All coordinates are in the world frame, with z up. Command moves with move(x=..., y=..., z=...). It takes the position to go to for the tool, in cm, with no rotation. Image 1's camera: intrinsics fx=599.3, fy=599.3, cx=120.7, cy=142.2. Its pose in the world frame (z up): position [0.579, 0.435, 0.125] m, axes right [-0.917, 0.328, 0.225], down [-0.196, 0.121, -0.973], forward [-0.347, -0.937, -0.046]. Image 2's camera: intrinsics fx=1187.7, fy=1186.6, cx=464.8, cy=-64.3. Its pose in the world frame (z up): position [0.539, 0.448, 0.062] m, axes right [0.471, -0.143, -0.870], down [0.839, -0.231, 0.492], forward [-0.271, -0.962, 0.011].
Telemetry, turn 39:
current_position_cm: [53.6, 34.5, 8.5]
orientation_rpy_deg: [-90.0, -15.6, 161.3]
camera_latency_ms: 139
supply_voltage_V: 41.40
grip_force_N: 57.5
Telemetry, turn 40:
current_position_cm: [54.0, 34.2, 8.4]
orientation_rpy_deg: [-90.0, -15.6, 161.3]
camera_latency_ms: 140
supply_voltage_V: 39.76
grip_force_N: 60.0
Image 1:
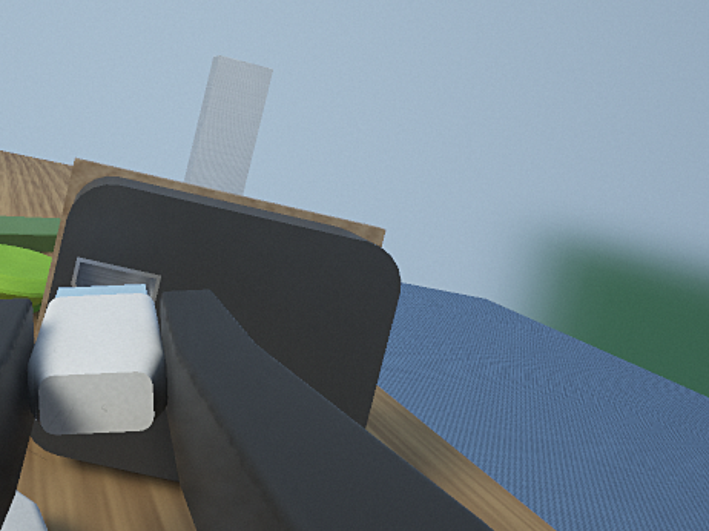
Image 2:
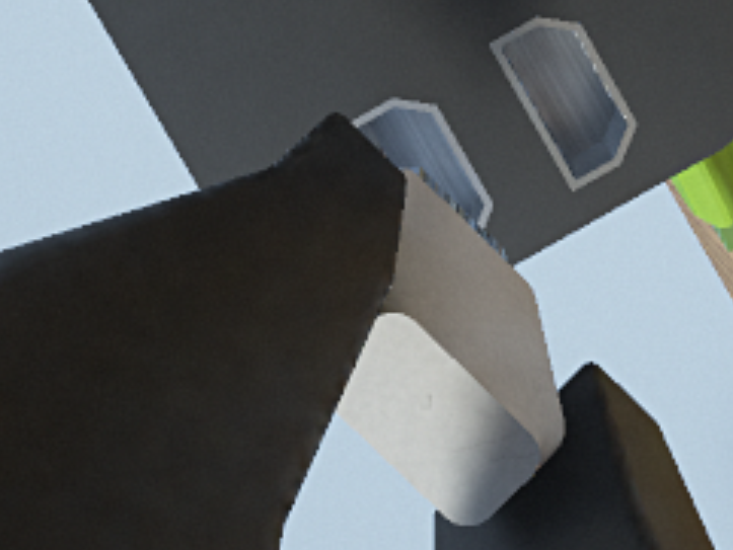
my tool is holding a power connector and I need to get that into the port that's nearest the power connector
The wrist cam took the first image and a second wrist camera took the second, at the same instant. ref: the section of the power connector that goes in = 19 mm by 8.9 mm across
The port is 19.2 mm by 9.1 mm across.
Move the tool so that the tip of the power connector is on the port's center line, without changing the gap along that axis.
move(x=53.7, y=34.3, z=8.4)
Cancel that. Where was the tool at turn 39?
[53.6, 34.5, 8.5]
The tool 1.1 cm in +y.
move(x=54.0, y=35.3, z=8.4)
